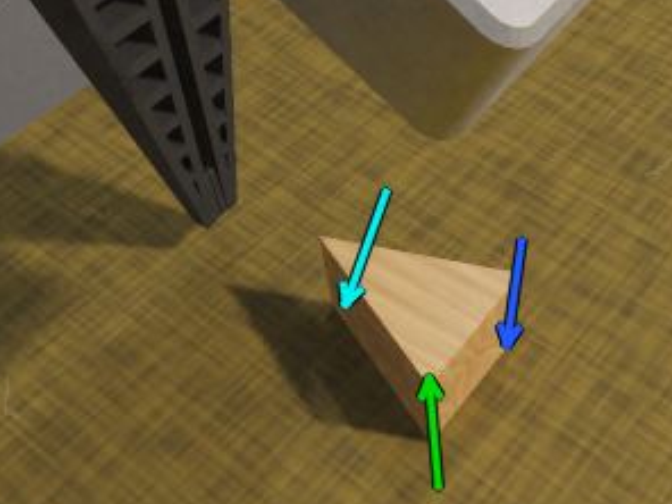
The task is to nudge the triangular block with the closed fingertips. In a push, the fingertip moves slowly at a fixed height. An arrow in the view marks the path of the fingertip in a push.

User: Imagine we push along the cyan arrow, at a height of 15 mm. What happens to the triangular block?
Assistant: It slides, and turns counterclockwise by about 35° (seen from above).
